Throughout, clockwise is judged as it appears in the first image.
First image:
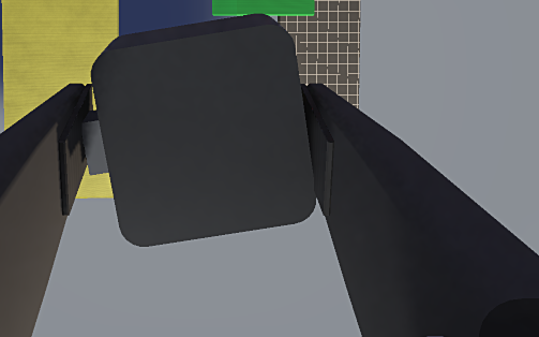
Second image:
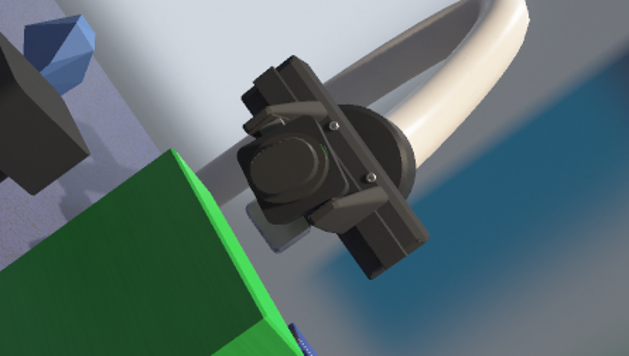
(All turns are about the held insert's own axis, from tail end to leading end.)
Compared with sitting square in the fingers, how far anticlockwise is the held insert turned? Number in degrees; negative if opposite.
+9
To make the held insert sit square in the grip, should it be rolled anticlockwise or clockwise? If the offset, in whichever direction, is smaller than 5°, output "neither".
Clockwise
